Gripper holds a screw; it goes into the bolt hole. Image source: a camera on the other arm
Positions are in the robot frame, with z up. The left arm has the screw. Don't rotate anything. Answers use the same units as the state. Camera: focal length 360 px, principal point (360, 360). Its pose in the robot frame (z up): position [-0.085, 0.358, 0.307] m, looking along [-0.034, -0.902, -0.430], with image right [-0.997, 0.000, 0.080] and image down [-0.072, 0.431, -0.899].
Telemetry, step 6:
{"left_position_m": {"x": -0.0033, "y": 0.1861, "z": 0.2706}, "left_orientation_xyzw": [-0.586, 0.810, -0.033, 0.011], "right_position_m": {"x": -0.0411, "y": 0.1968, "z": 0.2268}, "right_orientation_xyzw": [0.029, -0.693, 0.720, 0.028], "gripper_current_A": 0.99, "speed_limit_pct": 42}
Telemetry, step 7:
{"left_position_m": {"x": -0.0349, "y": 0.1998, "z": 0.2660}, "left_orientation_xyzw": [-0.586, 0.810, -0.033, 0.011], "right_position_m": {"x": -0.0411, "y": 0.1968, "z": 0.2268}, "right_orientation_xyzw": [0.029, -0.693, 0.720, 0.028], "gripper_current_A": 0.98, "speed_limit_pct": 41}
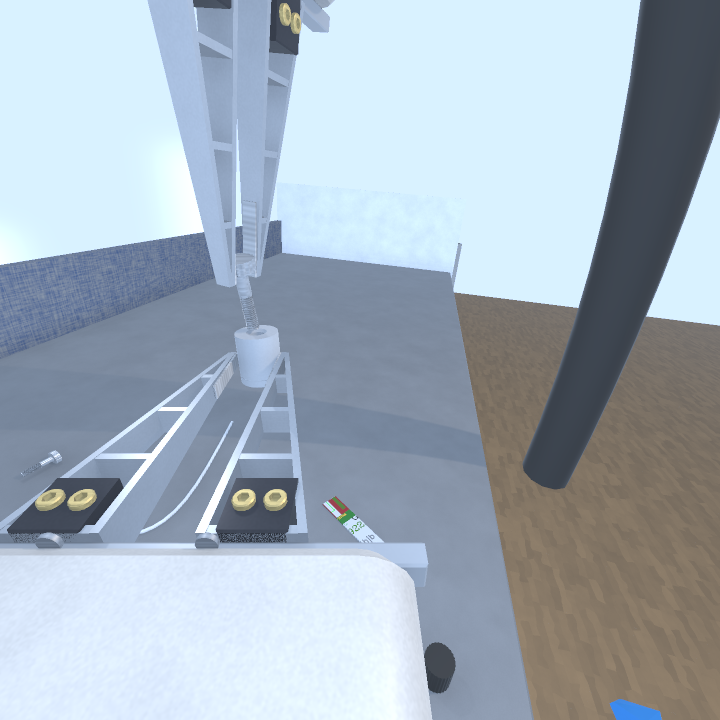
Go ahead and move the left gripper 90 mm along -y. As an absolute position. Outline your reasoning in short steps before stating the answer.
Now at {"x": -0.0349, "y": 0.1998, "z": 0.2660}
Move by {"x": 0.0000, "y": -0.0900, "z": 0.0000}
x: -0.0349 + 0.0000 = -0.0349
y: 0.1998 - 0.0900 = 0.1098
z: 0.2660 + 0.0000 = 0.2660
So: {"x": -0.0349, "y": 0.1098, "z": 0.2660}
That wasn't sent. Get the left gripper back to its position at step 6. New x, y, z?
{"x": -0.0033, "y": 0.1861, "z": 0.2706}
